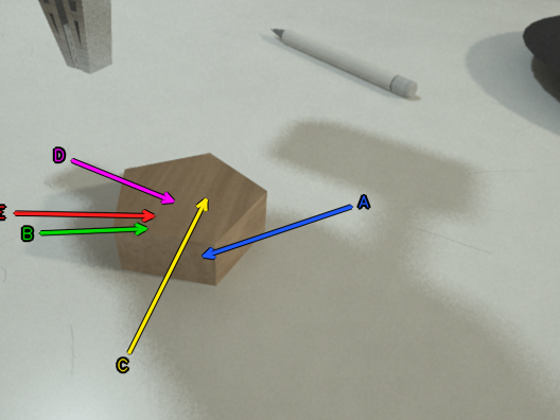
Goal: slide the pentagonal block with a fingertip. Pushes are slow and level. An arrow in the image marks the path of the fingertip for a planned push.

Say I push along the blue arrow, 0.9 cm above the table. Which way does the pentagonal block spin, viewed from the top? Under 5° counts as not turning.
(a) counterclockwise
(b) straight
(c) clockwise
c
